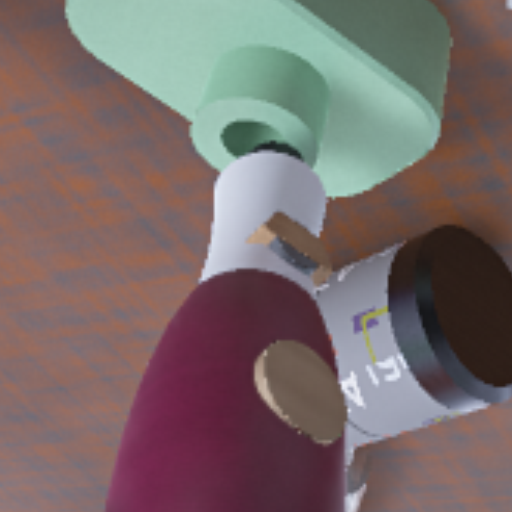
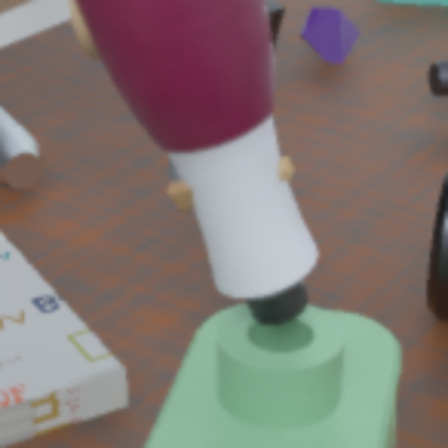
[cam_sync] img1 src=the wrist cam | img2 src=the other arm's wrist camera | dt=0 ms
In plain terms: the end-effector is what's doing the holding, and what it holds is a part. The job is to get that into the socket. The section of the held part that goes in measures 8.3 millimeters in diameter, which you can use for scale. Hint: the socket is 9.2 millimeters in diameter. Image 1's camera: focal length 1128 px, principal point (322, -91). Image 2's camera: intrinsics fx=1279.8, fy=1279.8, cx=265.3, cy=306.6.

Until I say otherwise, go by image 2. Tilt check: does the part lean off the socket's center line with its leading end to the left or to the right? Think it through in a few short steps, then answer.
Leading end at (280, 308)
30 mm back along its center line: (213, 117)
If it were straight, that would be at (285, 105)
The difference has a component of 72.1 px to the left
At about 7.91 px/mm, that's 72.1 / 7.91 = 9.1 mm
Its back end leans asin(9.1 / 30) = 18° that way, so its leading end points to the right
Final answer: right
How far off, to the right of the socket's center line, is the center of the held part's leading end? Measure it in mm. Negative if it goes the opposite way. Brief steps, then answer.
Leading end at (280, 308), socket at (280, 334)
Gap along the axis ≈ 1.9 mm
Pushed straight in, it lands at (280, 319)
Its miss has a component of 0.6 px to the left
Scale that way ≈ 7.25 px/mm
Offset = 0.6 / 7.25 = 0.1 mm
Final answer: -0.1
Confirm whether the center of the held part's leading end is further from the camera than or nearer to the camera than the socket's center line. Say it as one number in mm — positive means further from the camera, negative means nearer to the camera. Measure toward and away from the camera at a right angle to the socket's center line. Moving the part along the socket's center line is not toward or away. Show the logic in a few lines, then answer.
Image 2: leading end at (280, 308), socket at (280, 334)
Image 1: leading end at (275, 165), socket at (254, 142)
Let g be the gap along the axis, d the offset away from image 2's camera, and s the offset to the right in image 2
s ≈ -0.1 mm
In image 2 it looks 3.6 mm out along the axis: 0.84 g + 0.54 d = 3.6
In image 1 it looks 3.6 mm across the axis (right is positive): 0.95 d - 0.31 s = 3.6
Solving: g = 1.9 mm, d = 3.8 mm
Final answer: 3.8
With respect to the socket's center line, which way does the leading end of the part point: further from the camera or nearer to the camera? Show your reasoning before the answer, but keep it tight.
If it were straight, the part would be seen about 59° from end-on
It's seen about 58° from end-on
Its back end leans 59 - 58 = 1° nearer to the camera, so its leading end points further from the camera
Final answer: further
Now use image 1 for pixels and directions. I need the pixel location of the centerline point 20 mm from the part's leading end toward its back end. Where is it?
(260, 267)
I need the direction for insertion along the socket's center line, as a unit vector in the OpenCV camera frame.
[0.18, -0.62, 0.76]
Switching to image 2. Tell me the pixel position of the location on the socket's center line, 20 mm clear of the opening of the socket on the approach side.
(284, 203)
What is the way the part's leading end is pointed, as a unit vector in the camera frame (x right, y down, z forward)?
[0.29, 0.80, 0.52]
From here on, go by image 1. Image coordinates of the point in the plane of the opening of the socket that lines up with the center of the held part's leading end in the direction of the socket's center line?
(278, 155)
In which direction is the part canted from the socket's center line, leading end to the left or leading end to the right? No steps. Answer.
left
